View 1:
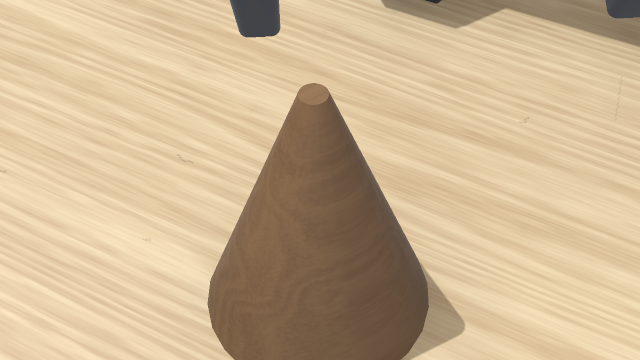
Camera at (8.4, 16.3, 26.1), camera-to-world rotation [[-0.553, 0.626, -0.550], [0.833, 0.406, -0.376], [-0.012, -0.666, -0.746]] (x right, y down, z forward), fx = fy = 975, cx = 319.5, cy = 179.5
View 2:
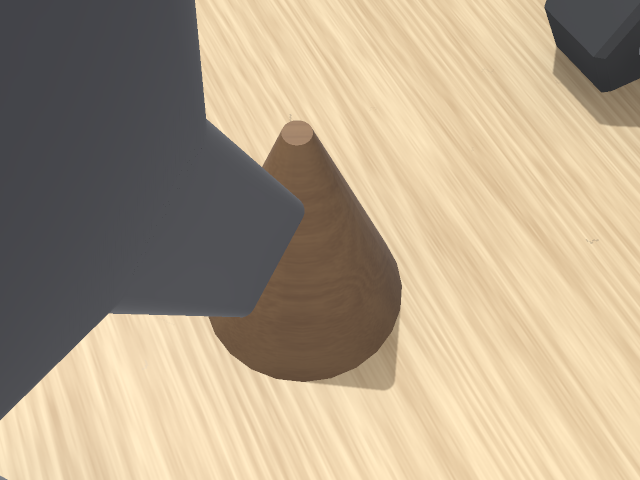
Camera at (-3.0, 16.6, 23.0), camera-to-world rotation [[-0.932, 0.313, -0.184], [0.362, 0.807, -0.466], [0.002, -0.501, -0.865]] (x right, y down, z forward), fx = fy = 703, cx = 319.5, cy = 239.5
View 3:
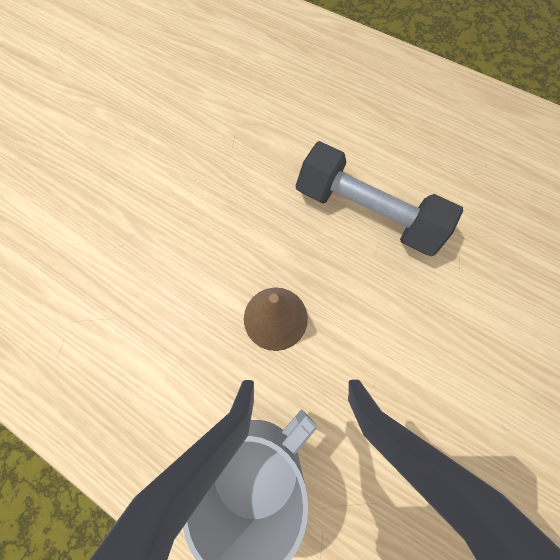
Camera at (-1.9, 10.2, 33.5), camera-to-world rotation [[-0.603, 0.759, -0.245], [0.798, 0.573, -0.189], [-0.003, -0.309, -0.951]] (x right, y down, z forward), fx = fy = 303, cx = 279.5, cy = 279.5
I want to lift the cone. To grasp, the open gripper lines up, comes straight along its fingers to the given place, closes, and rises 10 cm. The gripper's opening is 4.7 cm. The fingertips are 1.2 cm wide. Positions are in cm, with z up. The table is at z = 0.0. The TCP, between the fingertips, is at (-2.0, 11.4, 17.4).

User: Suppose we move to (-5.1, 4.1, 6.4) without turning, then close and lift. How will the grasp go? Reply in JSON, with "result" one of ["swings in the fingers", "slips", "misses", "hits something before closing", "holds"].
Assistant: {"result": "hits something before closing"}

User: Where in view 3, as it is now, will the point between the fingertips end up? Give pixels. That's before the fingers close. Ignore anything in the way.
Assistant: (248, 306)

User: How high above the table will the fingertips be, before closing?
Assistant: 6.4 cm
